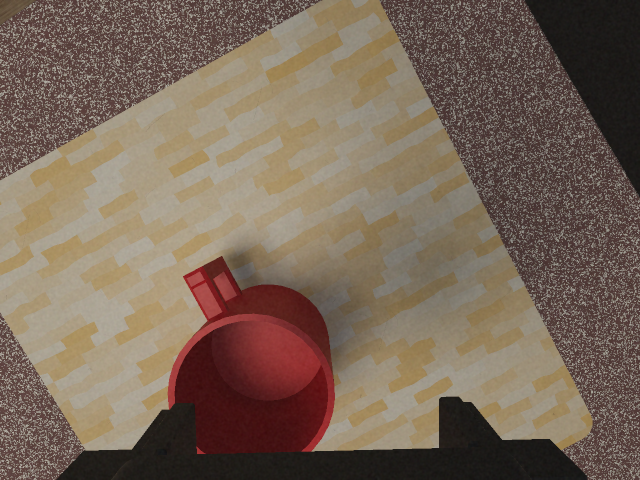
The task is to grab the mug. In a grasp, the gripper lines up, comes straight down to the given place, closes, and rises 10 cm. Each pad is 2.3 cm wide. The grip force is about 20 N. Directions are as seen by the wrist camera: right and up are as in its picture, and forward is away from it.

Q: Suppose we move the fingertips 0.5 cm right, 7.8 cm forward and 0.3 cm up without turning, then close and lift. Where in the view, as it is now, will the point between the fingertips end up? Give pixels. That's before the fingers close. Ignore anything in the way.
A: (328, 362)

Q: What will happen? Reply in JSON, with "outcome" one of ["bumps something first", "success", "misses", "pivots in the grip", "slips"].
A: {"outcome": "success"}
